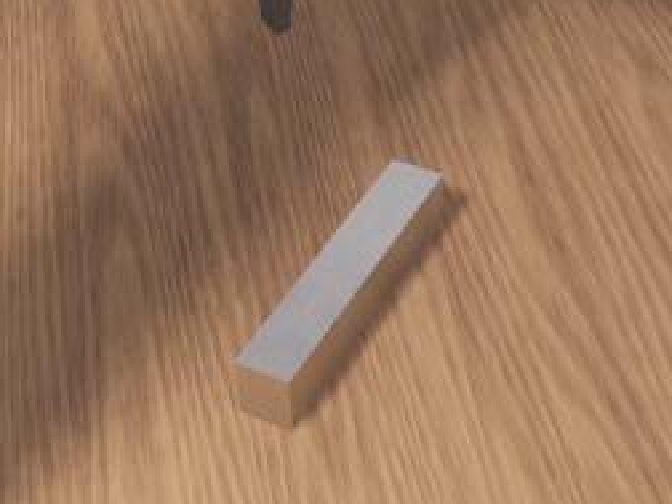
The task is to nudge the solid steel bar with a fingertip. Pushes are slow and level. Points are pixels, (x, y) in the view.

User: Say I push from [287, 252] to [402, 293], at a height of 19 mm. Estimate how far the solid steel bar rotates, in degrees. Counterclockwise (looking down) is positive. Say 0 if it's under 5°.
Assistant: -30
